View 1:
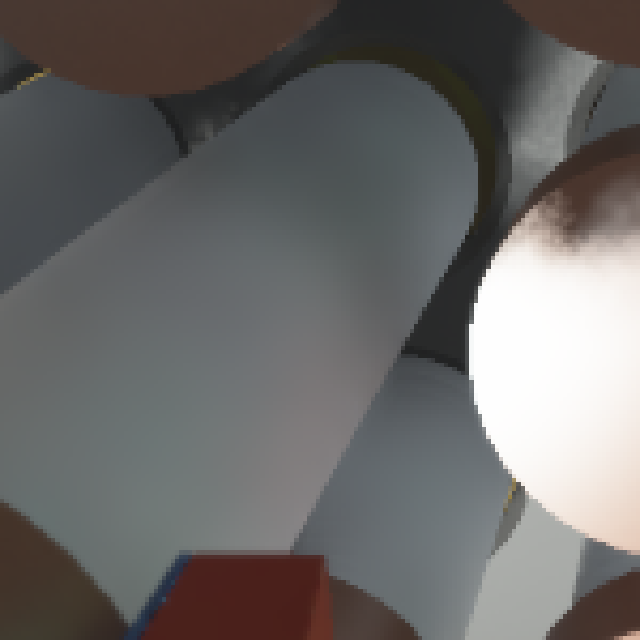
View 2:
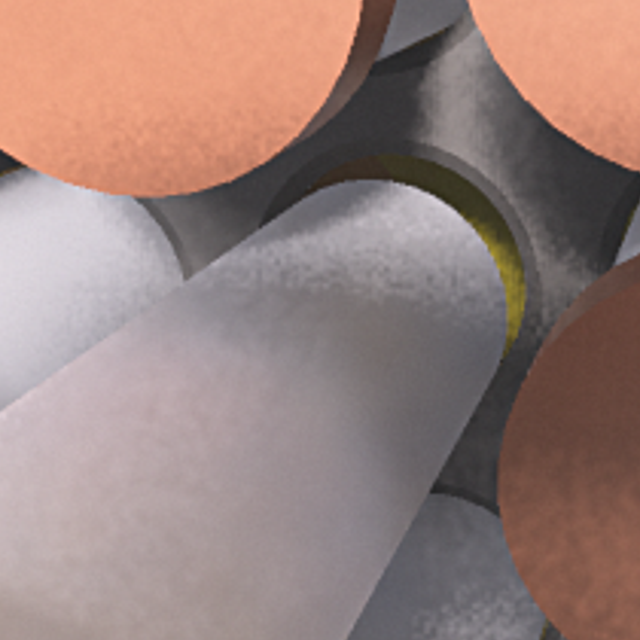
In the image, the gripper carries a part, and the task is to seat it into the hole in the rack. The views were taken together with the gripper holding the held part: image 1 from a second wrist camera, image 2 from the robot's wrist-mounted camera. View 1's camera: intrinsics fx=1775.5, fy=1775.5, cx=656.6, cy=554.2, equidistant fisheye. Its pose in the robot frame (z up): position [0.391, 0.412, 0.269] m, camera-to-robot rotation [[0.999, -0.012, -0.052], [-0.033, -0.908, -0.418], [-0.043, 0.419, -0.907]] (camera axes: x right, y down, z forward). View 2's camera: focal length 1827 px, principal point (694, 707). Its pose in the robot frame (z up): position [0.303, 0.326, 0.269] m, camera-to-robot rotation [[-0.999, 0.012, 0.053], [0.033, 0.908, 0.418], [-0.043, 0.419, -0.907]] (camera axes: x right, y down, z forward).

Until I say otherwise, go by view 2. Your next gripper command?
It's lined up and straight, so guide it straight in.
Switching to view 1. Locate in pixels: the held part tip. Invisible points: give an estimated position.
(360, 178)
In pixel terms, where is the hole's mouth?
(376, 165)
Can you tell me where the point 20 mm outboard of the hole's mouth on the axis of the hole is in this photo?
(341, 204)
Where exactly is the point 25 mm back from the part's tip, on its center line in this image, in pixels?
(311, 232)
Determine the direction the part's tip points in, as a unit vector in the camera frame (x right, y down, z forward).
[0.04, -0.42, 0.91]
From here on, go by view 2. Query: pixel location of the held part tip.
(381, 309)
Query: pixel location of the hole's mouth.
(396, 288)
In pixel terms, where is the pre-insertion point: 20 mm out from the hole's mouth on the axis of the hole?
(359, 328)
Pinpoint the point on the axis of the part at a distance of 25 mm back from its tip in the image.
(330, 367)
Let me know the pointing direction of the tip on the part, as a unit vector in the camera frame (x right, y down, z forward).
[0.04, -0.42, 0.91]
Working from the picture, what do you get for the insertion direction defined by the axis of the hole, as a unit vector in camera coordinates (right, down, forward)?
[0.04, -0.42, 0.91]
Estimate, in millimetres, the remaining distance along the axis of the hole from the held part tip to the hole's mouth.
9.1 mm
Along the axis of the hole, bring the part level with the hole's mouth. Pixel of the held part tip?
(397, 292)
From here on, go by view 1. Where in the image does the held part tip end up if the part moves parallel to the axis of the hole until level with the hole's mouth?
(375, 161)
